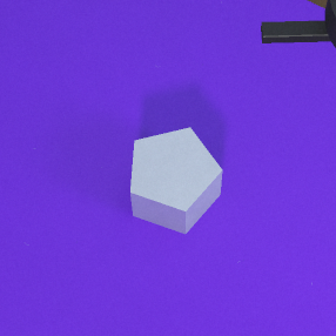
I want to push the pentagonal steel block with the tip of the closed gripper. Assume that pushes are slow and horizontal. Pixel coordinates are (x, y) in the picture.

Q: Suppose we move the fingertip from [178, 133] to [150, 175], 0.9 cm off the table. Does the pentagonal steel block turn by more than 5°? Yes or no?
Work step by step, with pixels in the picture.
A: In the picture, it goes mostly down.
The center of mass is at [172, 180]. Projected to the push's height, it's at [173, 187].
The push's line passes left of the center of mass.
Pushing down, left of the center of mass, turns it counterclockwise.
Answer: Yes
